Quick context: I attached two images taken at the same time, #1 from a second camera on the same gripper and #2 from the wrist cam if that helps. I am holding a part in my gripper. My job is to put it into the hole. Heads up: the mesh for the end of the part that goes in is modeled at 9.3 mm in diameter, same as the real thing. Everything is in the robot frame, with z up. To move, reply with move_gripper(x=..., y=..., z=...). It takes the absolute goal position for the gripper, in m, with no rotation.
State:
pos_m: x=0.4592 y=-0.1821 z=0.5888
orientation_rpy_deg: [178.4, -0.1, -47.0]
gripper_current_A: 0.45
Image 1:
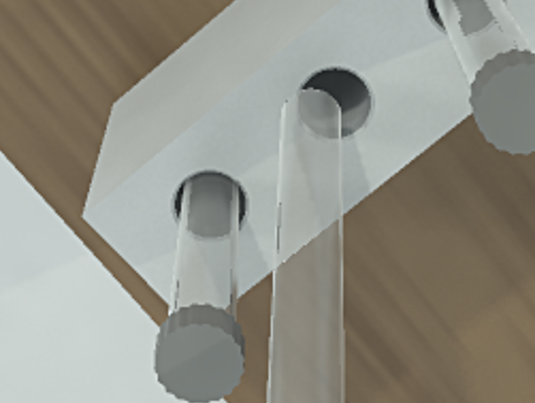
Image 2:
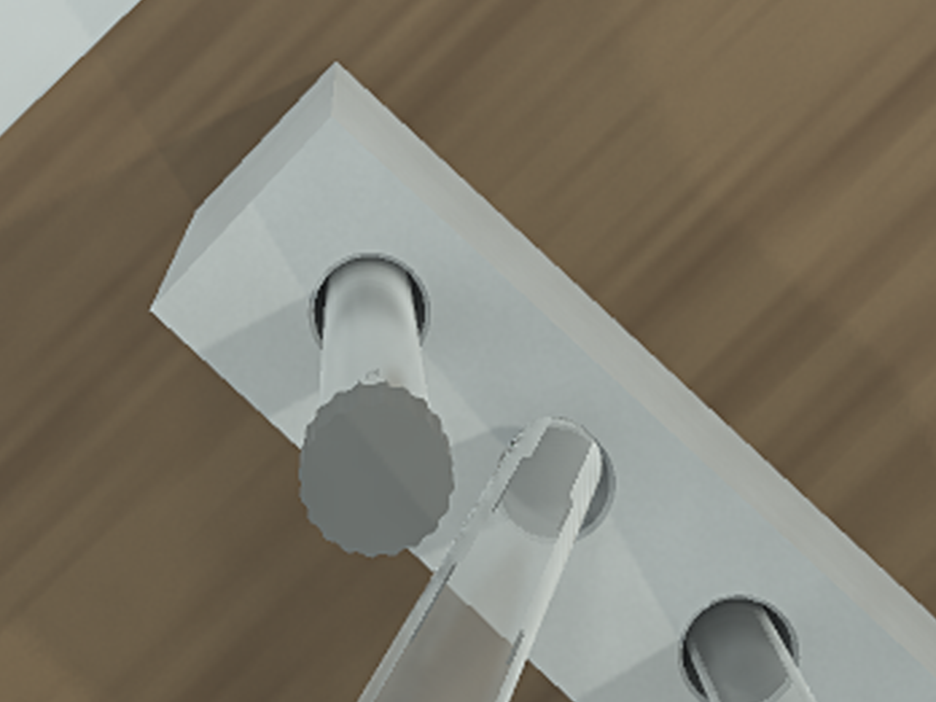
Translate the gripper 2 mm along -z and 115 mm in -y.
move_gripper(x=0.4592, y=-0.2971, z=0.5868)
